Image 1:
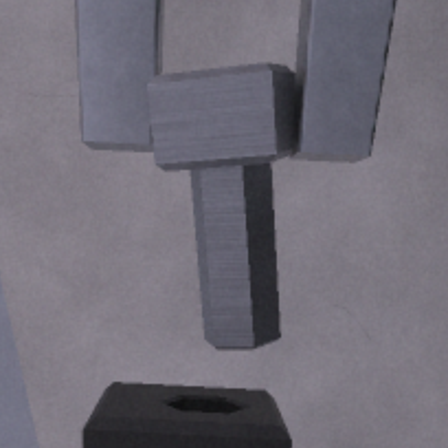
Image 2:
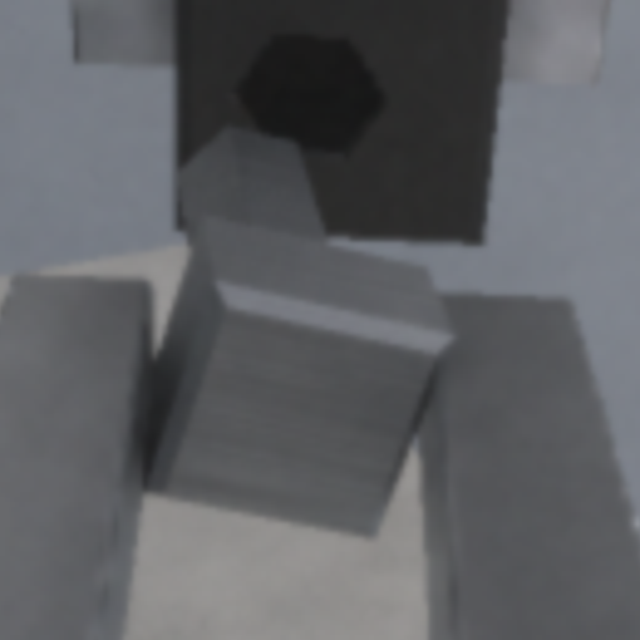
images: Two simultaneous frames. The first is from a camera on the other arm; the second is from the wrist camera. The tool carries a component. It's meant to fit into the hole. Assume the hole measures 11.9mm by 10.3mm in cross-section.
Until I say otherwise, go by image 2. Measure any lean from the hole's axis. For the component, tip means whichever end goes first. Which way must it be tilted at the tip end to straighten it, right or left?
right
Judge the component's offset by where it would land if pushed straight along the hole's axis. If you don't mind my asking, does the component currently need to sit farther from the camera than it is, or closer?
closer
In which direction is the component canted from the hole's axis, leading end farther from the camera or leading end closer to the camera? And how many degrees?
Farther, 6.8°
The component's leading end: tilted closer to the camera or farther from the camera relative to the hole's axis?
Farther
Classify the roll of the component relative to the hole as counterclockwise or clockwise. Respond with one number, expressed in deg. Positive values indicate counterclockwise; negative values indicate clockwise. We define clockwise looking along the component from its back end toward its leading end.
-15.8
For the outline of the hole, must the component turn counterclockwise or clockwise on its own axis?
Counterclockwise
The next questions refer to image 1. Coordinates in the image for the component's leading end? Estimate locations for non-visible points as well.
[242, 341]
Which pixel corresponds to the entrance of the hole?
[205, 403]
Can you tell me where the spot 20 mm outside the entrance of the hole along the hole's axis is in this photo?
[213, 256]
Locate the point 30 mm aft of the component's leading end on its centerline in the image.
[226, 113]
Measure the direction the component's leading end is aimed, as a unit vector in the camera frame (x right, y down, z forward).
[0.09, 0.93, 0.35]
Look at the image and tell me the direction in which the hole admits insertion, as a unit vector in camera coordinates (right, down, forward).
[-0.05, 0.97, 0.25]
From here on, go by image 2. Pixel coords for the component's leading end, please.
[243, 186]
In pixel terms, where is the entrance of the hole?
[309, 98]
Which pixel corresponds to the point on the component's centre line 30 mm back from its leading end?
[289, 381]
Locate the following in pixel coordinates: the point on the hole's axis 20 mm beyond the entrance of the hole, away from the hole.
[304, 230]
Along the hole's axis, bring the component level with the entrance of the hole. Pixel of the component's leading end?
[248, 133]
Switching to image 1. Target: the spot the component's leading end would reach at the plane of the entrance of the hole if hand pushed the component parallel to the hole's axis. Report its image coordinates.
[238, 400]
